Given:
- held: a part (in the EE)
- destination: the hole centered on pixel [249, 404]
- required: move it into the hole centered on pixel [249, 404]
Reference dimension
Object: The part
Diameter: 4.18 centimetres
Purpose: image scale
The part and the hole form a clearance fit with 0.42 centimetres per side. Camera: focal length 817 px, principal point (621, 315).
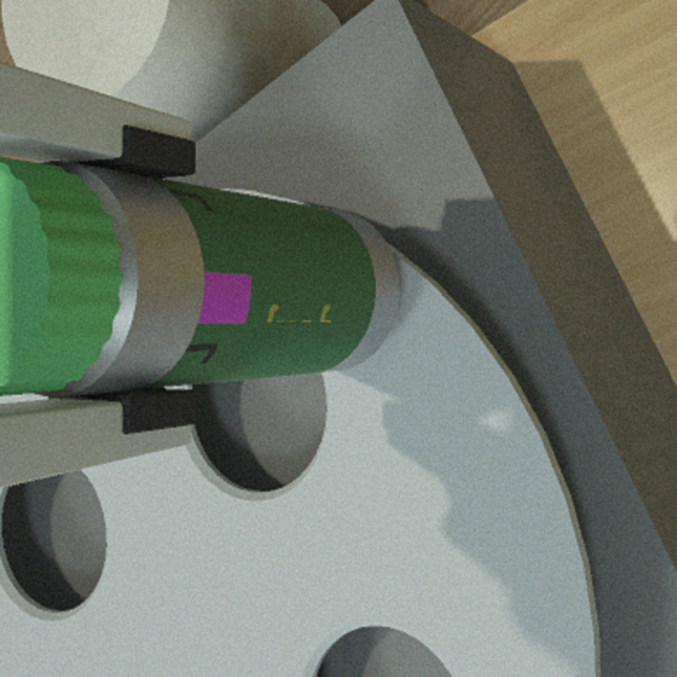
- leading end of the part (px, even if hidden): (337, 291)
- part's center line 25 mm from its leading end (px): (265, 288)
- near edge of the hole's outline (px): (322, 402)
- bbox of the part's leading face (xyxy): [280, 220, 397, 362]
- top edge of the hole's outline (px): (245, 314)
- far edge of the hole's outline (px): (182, 405)
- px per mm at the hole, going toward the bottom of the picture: 3.6
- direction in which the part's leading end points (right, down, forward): [0.34, 0.00, 0.94]
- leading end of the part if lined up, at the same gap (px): (242, 405)
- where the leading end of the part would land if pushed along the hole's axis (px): (343, 291)

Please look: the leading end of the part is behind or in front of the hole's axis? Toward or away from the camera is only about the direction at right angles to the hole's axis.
in front

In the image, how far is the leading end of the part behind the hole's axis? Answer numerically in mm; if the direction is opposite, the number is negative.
-34

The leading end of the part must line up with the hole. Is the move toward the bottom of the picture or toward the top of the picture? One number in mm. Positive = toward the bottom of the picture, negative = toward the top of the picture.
29

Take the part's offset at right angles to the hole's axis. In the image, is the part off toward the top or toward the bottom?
Top

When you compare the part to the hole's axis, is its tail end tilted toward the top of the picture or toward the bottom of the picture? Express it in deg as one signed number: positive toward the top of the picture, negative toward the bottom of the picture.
0
